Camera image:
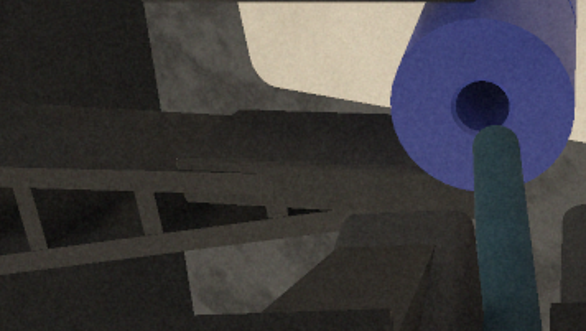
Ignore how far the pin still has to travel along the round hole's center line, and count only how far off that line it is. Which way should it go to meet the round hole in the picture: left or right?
Left
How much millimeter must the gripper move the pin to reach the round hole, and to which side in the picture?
2 mm to the left
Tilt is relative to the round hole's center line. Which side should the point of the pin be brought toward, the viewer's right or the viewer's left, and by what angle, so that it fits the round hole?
The viewer's right, 6°
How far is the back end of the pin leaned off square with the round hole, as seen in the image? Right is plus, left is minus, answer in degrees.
6°
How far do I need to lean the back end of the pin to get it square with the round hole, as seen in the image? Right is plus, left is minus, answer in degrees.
-6°
